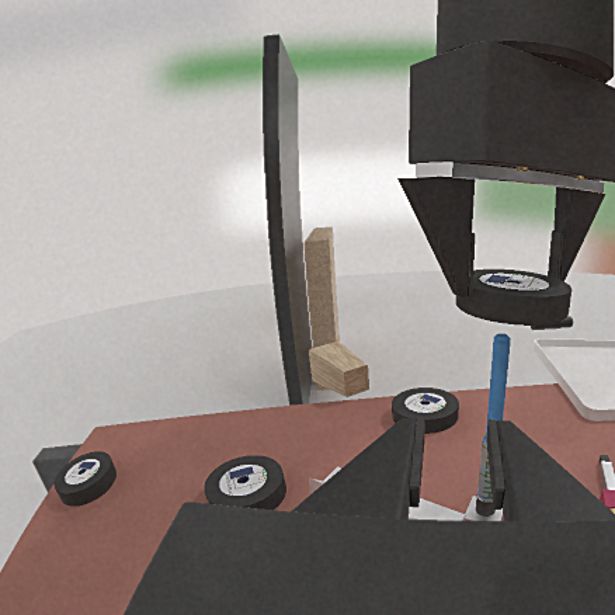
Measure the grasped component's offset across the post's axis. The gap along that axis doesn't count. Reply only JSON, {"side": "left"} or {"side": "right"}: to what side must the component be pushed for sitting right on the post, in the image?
{"side": "left"}
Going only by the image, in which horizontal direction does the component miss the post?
Rightward
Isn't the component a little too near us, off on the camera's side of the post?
No
